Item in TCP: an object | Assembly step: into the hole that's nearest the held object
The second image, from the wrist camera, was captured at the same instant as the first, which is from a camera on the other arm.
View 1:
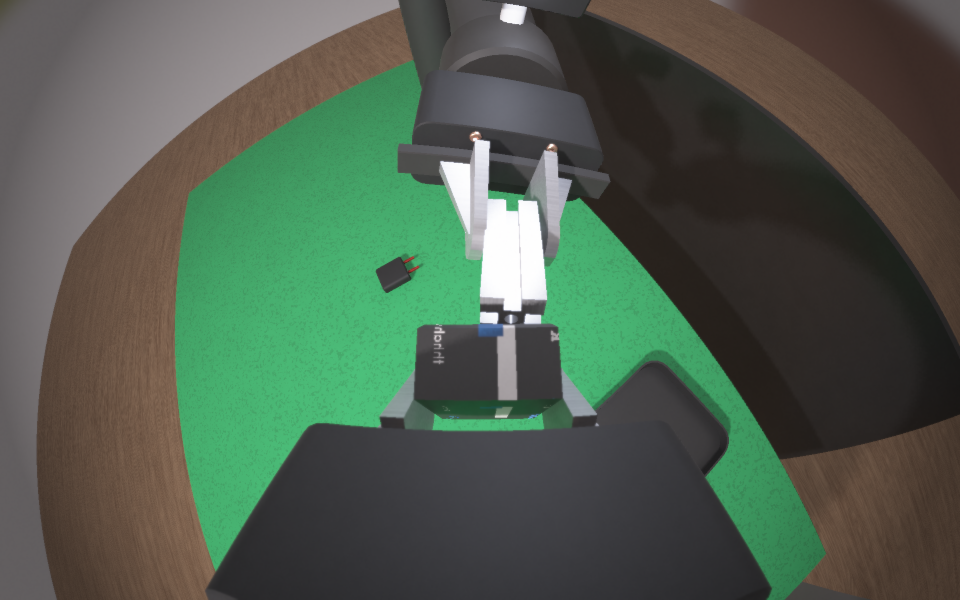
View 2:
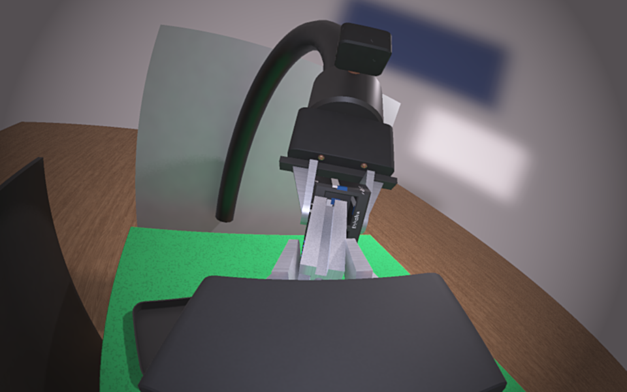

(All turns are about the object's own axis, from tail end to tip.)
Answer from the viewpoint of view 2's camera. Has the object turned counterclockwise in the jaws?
No
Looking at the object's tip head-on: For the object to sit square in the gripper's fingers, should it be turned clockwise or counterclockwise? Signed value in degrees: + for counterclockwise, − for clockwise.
-9
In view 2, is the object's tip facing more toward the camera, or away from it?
Away
